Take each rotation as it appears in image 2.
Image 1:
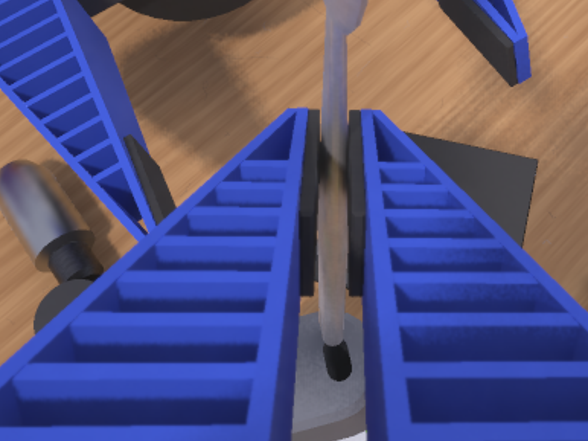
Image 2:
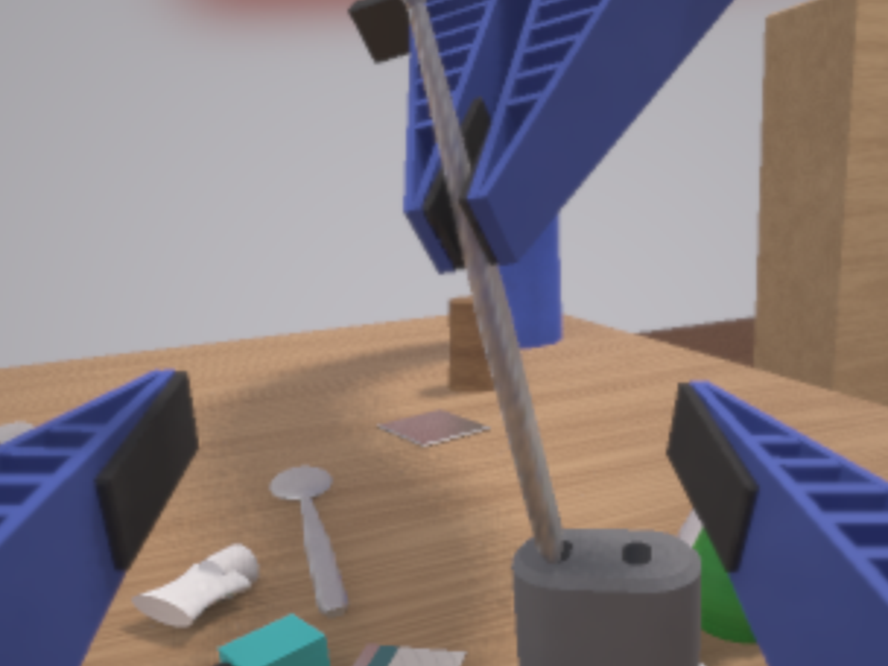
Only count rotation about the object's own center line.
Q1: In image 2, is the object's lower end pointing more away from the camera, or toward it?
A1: away
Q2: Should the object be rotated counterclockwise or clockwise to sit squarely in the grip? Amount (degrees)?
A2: 12 degrees clockwise
